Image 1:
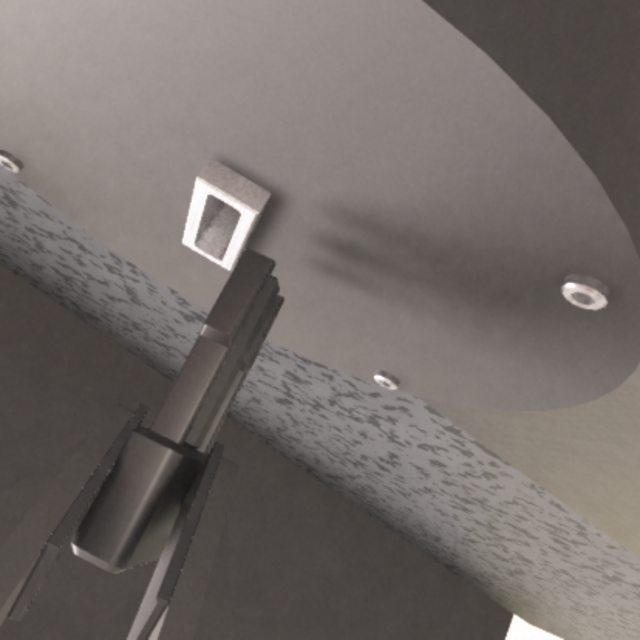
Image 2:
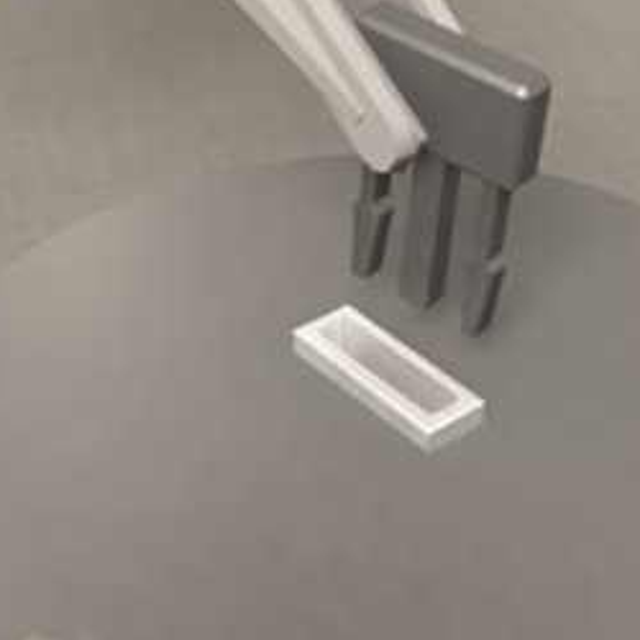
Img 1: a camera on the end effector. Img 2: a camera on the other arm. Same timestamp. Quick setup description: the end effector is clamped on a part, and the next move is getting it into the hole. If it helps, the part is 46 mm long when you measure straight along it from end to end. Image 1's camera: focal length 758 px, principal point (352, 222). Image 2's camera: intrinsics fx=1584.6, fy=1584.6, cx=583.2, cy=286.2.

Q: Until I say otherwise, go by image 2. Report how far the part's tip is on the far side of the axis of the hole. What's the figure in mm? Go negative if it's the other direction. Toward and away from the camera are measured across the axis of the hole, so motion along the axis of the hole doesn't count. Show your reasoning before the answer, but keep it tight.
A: Image 2: tip at (420, 298), hole at (386, 364)
Image 1: tip at (266, 276), hole at (215, 230)
Let g be the gap along the axis, d the offset away from image 2's camera, and s the offset to the right in image 2
s ≈ 5.3 mm
In image 2 it looks 10.1 mm out along the axis: 0.79 g + 0.62 d - 0.01 s = 10.1
In image 1 it looks 1.9 mm out along the axis: 0.95 g - 0.27 d + 0.19 s = 1.9
Solving: g = 4.1 mm, d = 11.1 mm
Final answer: +11.1
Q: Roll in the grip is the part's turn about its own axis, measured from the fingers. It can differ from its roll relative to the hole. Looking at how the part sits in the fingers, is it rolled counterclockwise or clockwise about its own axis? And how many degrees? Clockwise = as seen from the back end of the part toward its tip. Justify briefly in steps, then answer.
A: Across its tip, its midline runs from (360, 266) to (482, 331)
Square in the fingers, that would run from (372, 260) to (471, 339)
So it's rolled about 13° counterclockwise
Final answer: 13° counterclockwise
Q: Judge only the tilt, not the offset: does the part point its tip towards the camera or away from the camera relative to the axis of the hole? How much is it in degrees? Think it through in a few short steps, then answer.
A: Tip at (420, 298)
30 mm back along its center line: (441, 136)
If it were straight, that would be at (420, 131)
The difference has a component of 4.0 px towards the camera
At about 3.42 px/mm, that's 4.0 / 3.42 = 1.2 mm
Its back end leans asin(1.2 / 30) = 2° that way, so its tip points away from the camera
Final answer: 2° away
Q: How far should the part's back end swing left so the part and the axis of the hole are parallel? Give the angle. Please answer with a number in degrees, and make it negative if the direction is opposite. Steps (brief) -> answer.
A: Tip at (420, 298)
30 mm back along its center line: (441, 136)
If it were straight, that would be at (420, 131)
The difference has a component of 21.1 px right
At about 6.9 px/mm, that's 21.1 / 6.9 = 3.1 mm
Its back end leans asin(3.1 / 30) = 6° that way, so its tip points left
Final answer: +6
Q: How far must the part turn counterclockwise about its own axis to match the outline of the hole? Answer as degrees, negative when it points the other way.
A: -13
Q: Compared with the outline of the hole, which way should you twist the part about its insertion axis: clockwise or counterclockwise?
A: Twist it clockwise.
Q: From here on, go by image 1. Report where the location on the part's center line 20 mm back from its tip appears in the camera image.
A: (207, 390)
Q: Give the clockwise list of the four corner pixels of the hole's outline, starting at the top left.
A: (207, 191), (242, 212), (221, 262), (193, 246)
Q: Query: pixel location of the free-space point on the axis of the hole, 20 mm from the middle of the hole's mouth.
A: (150, 332)
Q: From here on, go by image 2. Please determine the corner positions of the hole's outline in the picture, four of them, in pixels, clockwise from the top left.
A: (314, 331), (345, 315), (462, 399), (431, 416)
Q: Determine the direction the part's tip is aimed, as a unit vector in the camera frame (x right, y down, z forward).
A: [-0.16, 0.79, 0.59]
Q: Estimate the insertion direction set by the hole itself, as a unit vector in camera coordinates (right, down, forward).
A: [-0.06, 0.82, 0.57]
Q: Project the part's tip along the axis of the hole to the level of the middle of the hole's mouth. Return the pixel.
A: (420, 319)
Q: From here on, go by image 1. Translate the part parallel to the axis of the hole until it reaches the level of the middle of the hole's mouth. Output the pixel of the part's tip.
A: (278, 255)
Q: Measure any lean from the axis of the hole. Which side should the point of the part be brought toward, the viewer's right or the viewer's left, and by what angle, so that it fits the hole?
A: The viewer's right, 3°
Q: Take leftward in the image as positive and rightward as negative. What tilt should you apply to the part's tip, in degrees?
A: -3°
